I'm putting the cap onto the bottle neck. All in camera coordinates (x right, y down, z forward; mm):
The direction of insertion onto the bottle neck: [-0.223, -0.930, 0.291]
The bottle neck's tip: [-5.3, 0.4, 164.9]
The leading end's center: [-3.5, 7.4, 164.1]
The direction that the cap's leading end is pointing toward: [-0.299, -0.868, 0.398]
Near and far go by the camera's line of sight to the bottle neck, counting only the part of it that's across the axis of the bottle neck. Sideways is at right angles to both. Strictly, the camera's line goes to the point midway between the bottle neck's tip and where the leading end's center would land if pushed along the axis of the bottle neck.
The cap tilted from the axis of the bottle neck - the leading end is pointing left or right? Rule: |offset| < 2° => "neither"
left
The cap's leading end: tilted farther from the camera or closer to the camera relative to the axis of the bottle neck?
farther
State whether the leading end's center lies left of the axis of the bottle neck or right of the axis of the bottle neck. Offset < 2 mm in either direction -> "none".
none
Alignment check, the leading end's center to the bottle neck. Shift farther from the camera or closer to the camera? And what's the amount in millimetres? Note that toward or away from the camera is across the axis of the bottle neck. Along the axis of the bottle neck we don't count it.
1 mm closer
